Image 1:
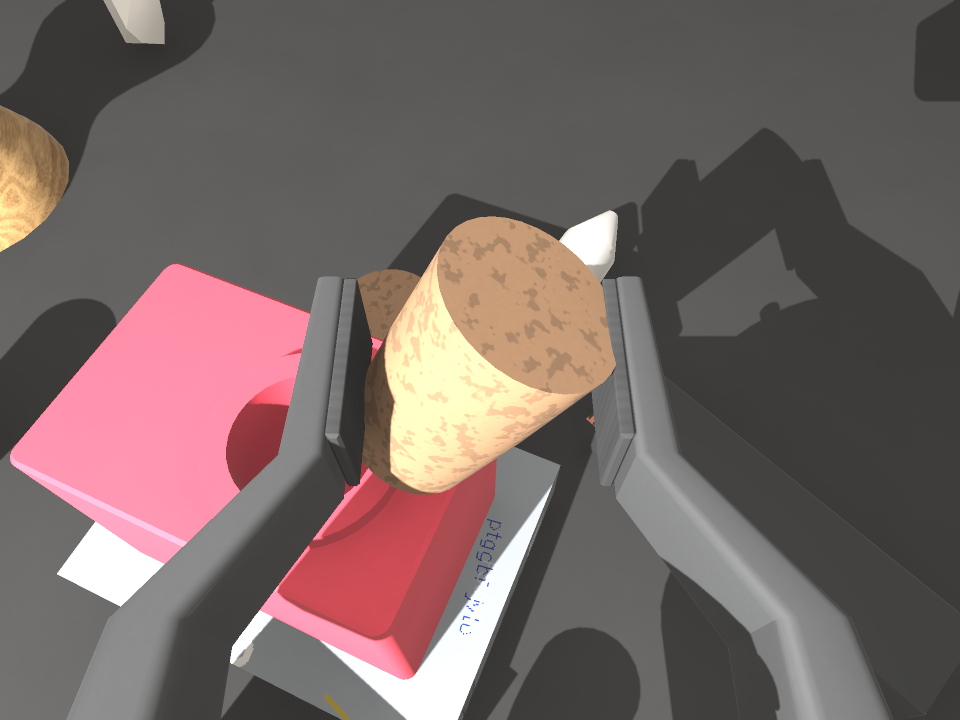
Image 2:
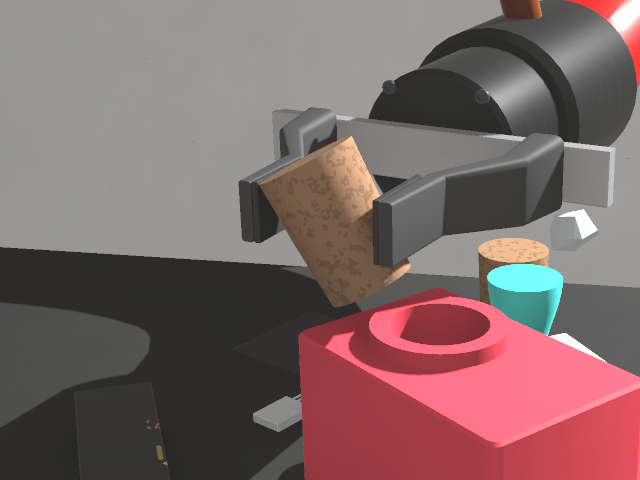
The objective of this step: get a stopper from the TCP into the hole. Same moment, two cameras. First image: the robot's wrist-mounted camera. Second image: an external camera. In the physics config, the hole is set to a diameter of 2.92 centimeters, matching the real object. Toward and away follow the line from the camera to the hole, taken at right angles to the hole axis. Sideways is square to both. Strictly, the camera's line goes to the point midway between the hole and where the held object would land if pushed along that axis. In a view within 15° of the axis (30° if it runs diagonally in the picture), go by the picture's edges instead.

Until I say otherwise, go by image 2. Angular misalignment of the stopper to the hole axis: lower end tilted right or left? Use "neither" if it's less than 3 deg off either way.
right
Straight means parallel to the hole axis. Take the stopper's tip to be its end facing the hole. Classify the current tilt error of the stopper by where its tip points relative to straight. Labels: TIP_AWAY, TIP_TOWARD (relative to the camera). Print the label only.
TIP_TOWARD
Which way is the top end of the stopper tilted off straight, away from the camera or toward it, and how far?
Away from the camera, 11 degrees
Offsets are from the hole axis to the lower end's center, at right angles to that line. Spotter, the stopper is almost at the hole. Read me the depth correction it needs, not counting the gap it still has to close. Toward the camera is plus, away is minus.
+11 mm
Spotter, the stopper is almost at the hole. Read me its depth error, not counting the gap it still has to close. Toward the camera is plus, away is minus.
-11 mm
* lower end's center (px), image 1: x=414, y=428
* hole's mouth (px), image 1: x=302, y=440
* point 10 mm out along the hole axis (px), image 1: x=290, y=417
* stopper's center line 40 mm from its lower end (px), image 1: x=527, y=307
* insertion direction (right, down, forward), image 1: [0.00, 0.52, 0.86]
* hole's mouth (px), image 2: x=439, y=323
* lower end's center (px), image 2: x=371, y=285
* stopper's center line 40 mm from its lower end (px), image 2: x=307, y=165
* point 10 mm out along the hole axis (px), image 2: x=439, y=291
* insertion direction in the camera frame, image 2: [0.03, 0.94, 0.35]
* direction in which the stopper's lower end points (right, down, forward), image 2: [0.47, 0.88, 0.12]
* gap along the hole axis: 7 mm
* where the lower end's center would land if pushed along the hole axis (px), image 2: x=371, y=308
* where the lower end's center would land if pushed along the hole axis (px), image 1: x=417, y=444
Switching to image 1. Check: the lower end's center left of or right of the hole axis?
right
